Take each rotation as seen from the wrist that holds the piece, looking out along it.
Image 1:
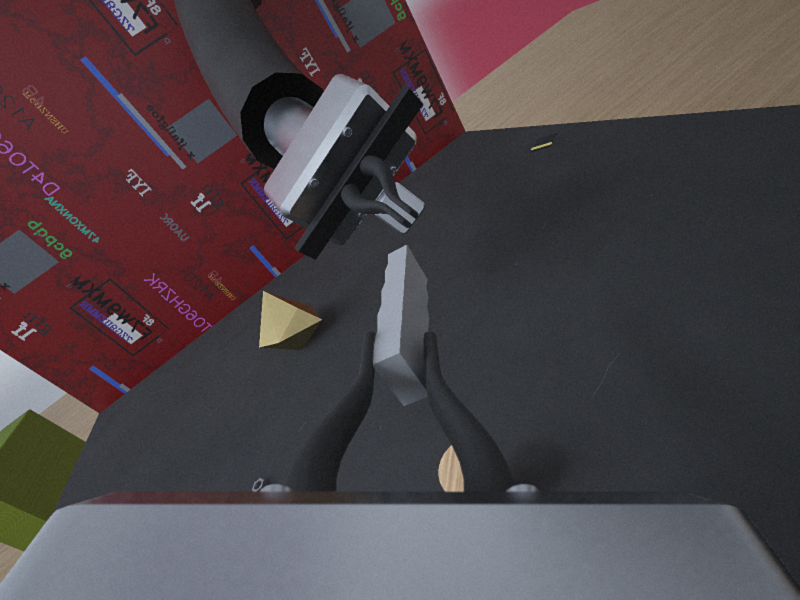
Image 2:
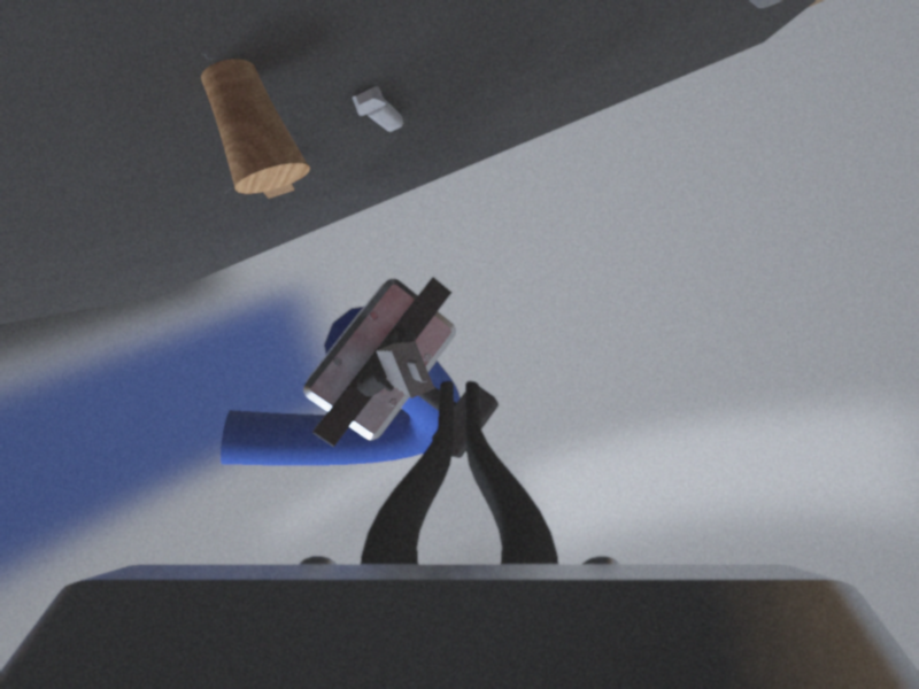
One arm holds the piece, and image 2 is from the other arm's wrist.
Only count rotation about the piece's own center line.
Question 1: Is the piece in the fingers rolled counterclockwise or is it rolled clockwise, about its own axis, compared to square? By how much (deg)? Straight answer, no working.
Counterclockwise, 30 deg

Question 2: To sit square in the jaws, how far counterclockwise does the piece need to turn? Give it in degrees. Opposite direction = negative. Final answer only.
-30
